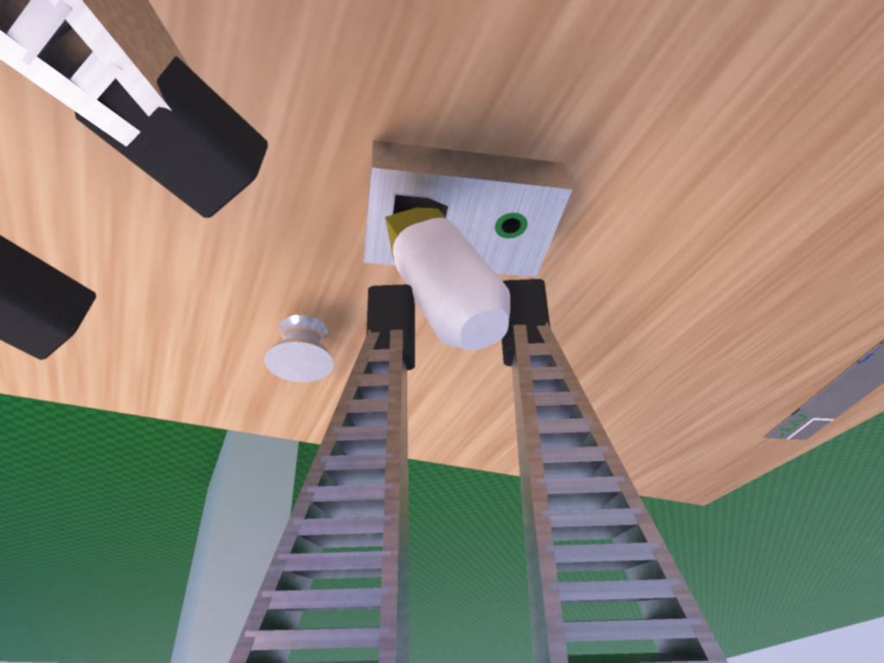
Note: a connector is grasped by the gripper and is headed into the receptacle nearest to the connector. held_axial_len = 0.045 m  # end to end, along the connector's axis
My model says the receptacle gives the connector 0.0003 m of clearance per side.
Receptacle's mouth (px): (419,216)
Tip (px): (414,230)
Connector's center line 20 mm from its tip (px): (441,268)
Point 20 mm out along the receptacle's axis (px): (421,265)
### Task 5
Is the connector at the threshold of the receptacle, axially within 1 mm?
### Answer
No
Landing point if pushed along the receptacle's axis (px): (413,206)
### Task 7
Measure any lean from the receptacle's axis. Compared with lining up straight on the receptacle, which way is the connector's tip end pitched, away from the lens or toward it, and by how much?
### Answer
Away from the lens, 10.2°
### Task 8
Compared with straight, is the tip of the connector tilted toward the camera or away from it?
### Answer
The tip is tilted 10.2° away from the camera.
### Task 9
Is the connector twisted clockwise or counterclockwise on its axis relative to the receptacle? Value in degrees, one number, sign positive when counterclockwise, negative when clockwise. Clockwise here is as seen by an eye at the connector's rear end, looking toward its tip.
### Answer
+13.4
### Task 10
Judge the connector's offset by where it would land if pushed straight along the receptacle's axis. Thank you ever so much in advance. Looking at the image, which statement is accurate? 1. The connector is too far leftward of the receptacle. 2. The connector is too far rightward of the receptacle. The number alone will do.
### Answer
1
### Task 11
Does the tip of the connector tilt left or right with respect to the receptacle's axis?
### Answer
Left
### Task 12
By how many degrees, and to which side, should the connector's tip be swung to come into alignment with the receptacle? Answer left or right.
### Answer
18.3 degrees, right
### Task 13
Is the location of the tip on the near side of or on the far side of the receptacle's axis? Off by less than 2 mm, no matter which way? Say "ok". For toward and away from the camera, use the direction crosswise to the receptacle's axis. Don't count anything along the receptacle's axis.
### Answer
Near side
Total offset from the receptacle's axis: 4 mm
